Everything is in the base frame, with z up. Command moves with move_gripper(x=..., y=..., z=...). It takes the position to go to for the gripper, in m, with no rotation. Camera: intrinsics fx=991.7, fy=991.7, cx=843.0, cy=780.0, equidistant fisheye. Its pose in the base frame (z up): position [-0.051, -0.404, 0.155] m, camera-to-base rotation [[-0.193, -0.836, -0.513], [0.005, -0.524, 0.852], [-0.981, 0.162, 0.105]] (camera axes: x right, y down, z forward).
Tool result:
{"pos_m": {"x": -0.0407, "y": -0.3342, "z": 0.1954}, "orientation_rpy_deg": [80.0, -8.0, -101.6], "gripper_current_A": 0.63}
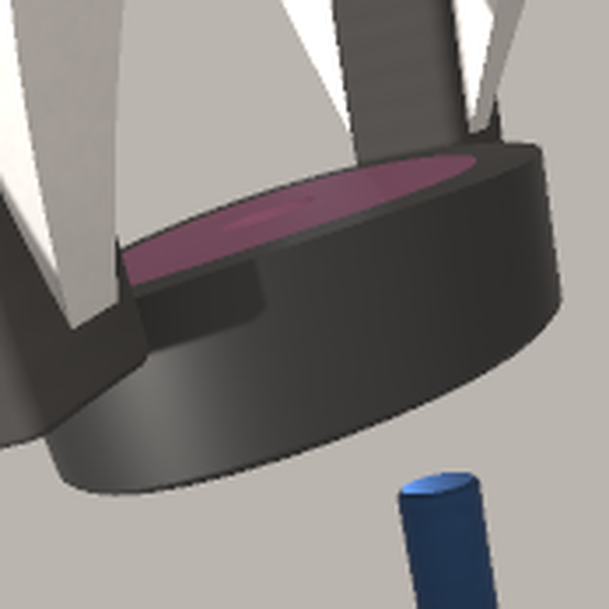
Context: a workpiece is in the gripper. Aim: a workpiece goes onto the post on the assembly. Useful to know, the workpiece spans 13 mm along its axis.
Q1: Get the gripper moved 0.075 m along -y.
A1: move_gripper(x=-0.0407, y=-0.4092, z=0.1954)
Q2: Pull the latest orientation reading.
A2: [80.0, -8.0, -101.6]
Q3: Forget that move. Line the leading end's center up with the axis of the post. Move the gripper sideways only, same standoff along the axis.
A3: move_gripper(x=-0.0428, y=-0.3347, z=0.1850)
